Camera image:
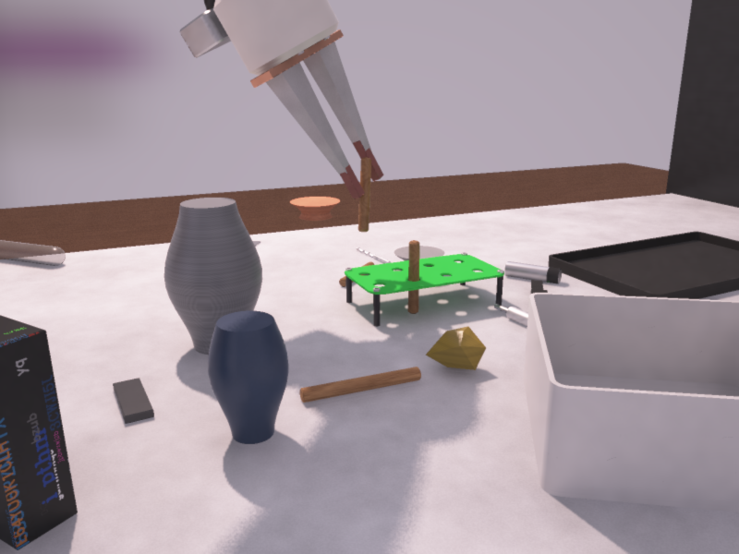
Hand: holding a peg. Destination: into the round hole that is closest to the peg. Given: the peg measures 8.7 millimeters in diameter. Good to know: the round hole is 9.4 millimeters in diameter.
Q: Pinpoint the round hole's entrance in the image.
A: [364, 273]

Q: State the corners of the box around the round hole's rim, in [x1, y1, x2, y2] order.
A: [359, 272, 370, 275]

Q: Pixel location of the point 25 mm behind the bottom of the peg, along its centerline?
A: [364, 200]

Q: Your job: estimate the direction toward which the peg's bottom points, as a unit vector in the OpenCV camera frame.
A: [-0.04, 1.00, -0.07]

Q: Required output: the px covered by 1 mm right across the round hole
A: 1.2

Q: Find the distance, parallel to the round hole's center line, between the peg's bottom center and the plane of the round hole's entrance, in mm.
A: 35.5 mm

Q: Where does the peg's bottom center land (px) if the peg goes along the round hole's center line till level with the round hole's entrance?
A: [363, 273]

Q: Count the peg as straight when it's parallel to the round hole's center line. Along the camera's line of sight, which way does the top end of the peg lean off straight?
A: Away from the camera

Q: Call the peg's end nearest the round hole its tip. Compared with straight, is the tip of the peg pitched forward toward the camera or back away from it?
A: The tip is pitched forward toward the camera.

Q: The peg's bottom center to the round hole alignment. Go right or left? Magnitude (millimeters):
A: 0.8 mm right

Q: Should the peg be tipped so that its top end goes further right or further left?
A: left

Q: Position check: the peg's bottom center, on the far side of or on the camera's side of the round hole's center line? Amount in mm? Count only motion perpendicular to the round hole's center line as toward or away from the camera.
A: Unclear from this view: somewhere between 10.0 mm to the camera's side and 2.0 mm to the far side. A closer look or another angle would help.
